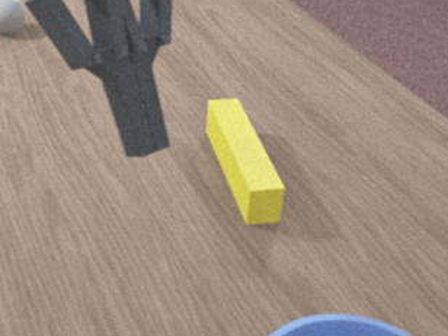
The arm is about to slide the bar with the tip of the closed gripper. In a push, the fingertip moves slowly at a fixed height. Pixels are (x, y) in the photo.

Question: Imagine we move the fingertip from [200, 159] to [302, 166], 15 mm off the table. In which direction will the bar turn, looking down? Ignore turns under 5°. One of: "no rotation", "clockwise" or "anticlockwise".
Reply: anticlockwise
